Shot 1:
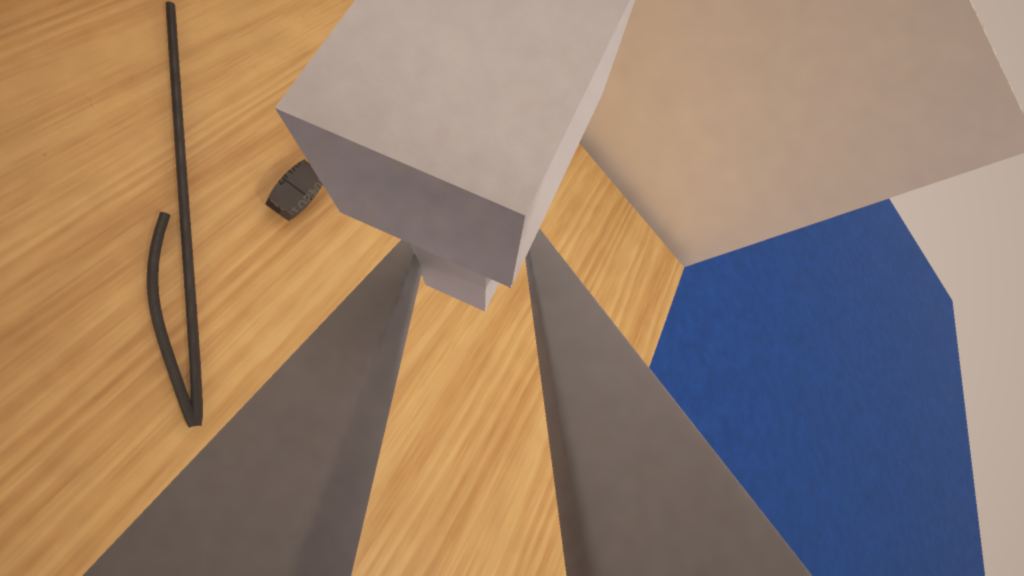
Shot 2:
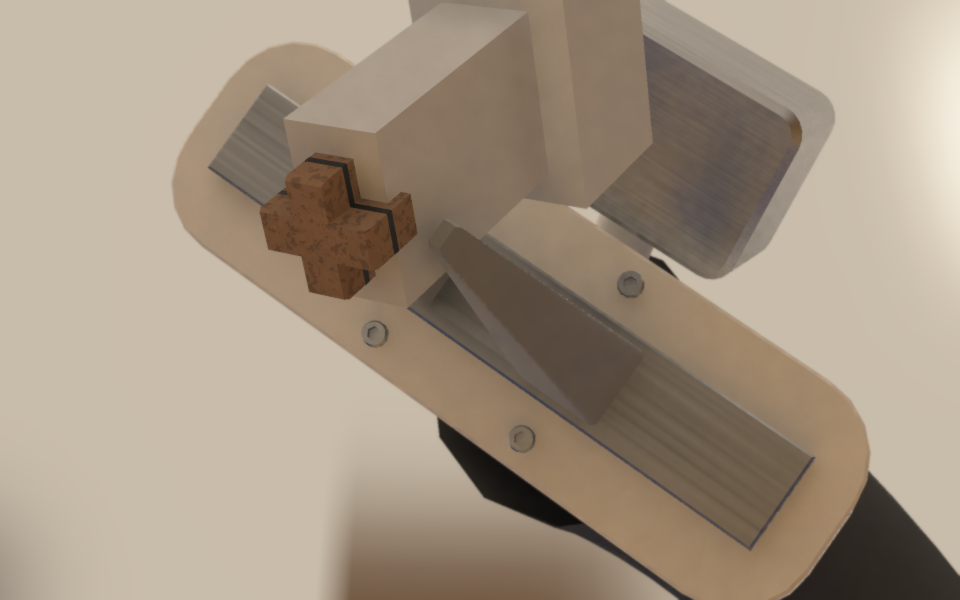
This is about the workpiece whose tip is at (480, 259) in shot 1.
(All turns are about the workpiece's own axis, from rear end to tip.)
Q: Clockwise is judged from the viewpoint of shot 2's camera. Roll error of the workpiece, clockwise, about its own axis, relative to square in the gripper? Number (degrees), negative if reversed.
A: -26
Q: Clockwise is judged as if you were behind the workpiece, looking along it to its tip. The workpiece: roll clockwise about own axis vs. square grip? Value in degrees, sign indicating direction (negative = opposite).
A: 26
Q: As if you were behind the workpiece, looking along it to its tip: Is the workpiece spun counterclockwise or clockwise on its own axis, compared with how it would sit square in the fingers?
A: clockwise
